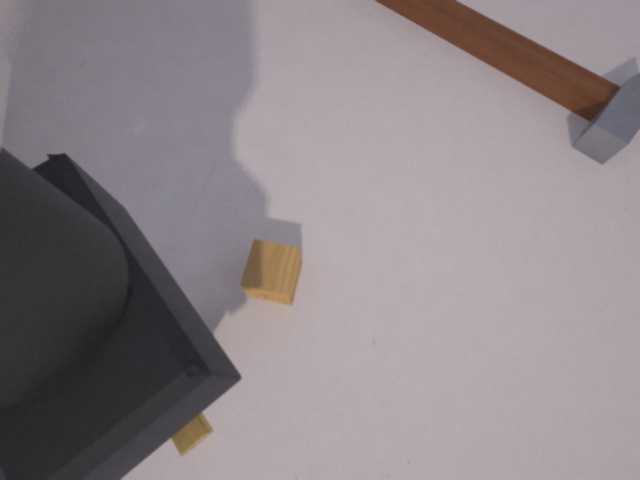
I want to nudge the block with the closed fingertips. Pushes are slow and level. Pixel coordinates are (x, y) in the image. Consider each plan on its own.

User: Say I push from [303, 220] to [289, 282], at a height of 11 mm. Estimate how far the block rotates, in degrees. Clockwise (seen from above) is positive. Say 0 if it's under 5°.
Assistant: 43

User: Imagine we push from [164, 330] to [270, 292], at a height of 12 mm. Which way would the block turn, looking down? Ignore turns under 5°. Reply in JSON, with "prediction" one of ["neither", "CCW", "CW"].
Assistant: {"prediction": "CCW"}

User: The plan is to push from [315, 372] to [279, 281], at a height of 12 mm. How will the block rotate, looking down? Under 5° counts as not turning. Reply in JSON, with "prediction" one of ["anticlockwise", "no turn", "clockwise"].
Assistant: {"prediction": "anticlockwise"}

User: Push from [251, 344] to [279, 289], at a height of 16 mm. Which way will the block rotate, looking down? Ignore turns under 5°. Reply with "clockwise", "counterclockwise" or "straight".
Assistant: counterclockwise
